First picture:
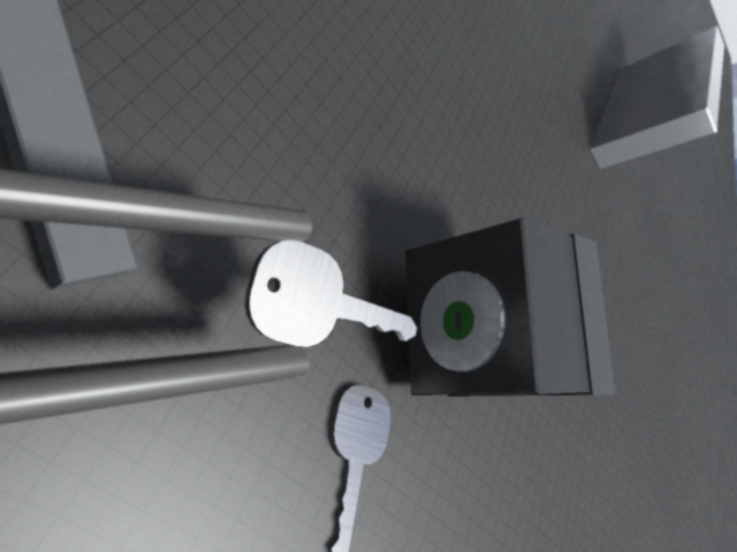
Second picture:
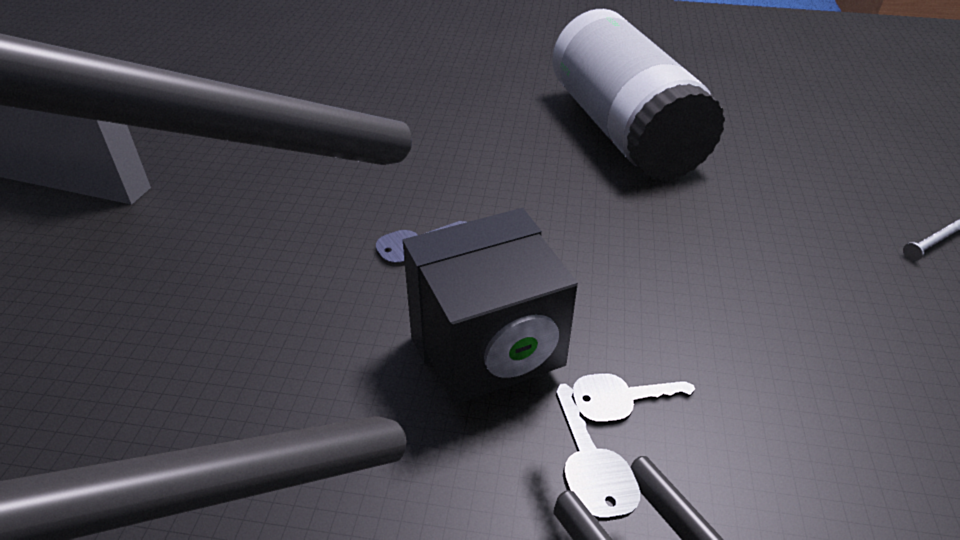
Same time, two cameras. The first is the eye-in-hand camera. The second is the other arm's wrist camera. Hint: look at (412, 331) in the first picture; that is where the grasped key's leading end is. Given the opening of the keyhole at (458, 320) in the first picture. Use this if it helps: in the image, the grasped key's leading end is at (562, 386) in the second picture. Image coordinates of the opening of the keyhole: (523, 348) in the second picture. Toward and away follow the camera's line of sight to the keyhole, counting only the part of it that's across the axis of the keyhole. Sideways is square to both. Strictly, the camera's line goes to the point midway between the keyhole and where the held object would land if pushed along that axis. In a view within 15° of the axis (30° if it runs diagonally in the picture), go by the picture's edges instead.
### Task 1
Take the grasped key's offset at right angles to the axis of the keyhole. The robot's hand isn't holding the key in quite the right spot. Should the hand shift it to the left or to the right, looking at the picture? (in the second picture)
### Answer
It should shift it to the left.
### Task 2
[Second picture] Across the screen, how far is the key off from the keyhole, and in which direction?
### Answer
4.6 mm to the right
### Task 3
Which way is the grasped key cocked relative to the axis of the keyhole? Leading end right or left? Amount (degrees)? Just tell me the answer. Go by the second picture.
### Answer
10° right
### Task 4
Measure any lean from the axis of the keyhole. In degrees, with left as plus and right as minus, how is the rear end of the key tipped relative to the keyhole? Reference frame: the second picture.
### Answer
+10°
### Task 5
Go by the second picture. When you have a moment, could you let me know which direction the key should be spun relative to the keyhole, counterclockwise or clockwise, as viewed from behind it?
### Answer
Counterclockwise
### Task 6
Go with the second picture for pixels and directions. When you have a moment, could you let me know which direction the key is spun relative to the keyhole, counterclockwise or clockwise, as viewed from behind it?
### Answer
Clockwise
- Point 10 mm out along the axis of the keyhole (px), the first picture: (438, 318)
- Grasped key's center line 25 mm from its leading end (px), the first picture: (345, 309)
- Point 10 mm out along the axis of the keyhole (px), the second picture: (535, 367)
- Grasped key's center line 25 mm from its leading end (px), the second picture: (585, 444)
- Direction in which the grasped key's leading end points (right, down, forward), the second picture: [-0.25, -0.68, 0.69]
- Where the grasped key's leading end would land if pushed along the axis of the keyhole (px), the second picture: (534, 344)
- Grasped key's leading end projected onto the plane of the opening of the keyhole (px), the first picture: (459, 335)
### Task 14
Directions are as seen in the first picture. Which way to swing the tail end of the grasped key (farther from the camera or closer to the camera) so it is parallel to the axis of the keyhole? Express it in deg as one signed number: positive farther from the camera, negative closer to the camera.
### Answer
-5
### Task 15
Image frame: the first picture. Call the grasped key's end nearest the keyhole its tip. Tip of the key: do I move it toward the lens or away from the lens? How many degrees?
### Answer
Away from the lens, 5°
